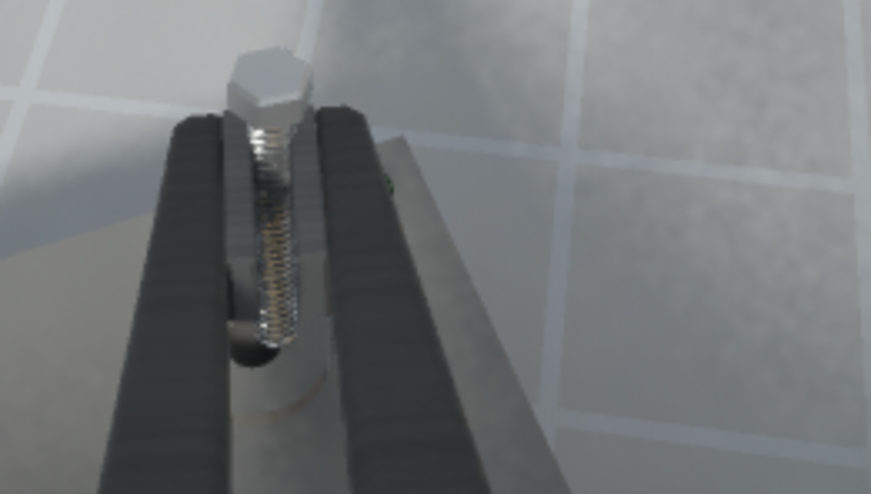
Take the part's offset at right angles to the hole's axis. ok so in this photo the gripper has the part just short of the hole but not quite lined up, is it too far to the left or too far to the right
too far to the right

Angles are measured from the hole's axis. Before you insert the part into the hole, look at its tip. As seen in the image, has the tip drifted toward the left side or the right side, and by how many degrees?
The left side, 3 degrees

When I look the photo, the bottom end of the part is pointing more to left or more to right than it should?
left

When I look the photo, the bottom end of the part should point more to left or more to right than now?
right

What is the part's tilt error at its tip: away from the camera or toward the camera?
The tip is off by 6° toward the camera.

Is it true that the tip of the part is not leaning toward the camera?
No
